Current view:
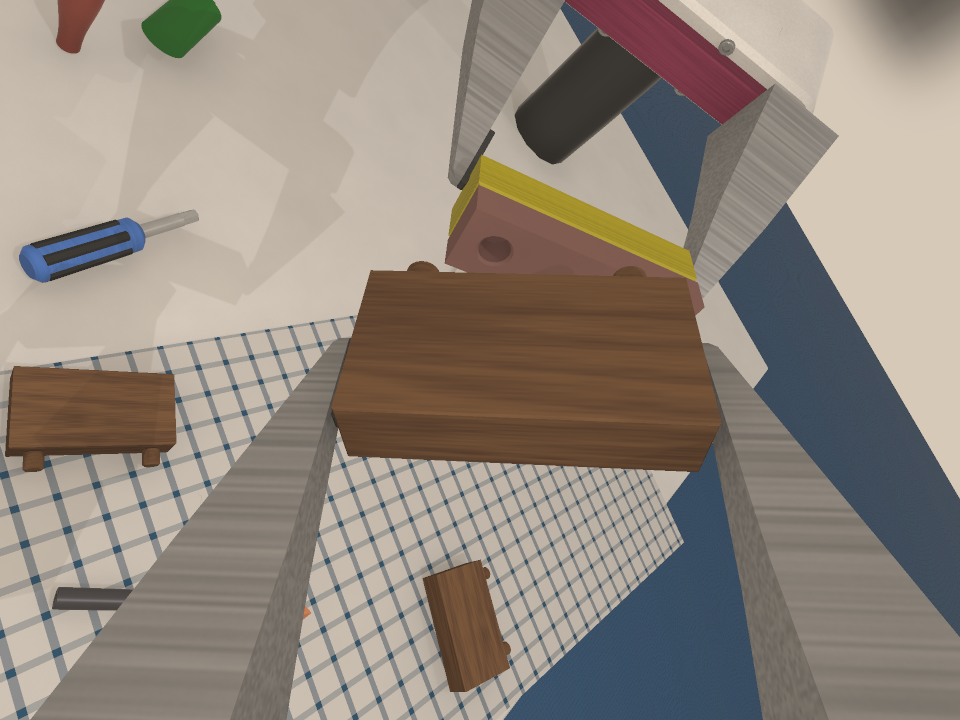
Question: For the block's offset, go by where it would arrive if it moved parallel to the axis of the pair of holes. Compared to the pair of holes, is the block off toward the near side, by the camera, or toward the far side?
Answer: Toward the near side, 12.7 mm.
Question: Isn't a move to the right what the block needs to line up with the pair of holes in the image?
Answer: Yes
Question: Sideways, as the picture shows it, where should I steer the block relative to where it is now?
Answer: Further right
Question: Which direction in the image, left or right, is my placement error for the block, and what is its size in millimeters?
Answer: Left, 12.3 mm
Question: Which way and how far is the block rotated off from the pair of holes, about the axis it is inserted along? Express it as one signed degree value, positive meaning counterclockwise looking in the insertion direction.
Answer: +27°
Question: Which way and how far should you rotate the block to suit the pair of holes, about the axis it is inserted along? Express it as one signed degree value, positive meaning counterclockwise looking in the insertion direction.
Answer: -27°
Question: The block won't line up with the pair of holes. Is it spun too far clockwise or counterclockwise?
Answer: It's spun 27° too far counterclockwise.
